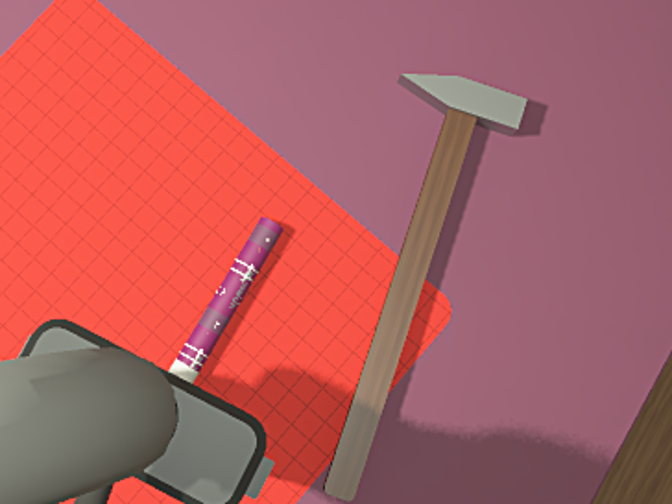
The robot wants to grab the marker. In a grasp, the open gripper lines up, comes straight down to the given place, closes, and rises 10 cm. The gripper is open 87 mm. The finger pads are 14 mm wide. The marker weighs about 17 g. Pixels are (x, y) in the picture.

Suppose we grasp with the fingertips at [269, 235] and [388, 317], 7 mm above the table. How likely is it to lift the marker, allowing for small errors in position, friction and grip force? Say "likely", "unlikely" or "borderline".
unlikely
